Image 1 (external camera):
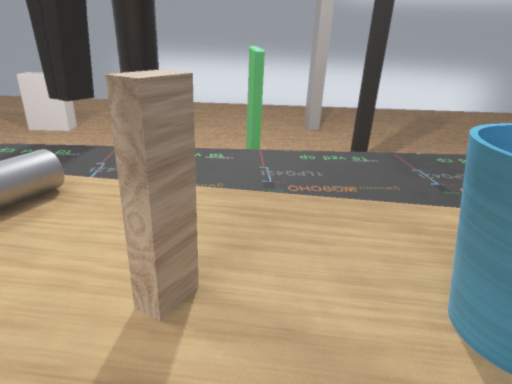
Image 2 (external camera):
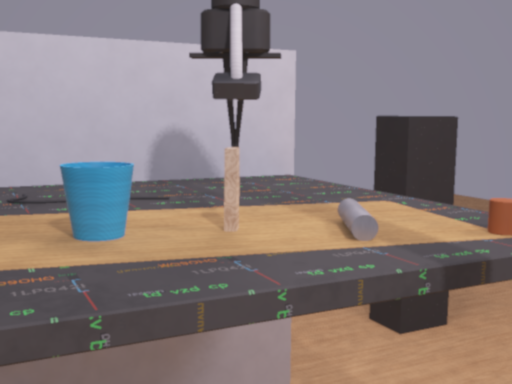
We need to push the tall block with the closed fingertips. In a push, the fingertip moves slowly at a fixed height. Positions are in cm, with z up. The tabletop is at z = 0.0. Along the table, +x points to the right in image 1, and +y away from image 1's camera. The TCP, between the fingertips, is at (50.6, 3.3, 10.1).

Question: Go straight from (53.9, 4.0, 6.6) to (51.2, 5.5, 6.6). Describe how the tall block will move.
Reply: It starts to tip over.

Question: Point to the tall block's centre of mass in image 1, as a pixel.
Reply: (161, 200)
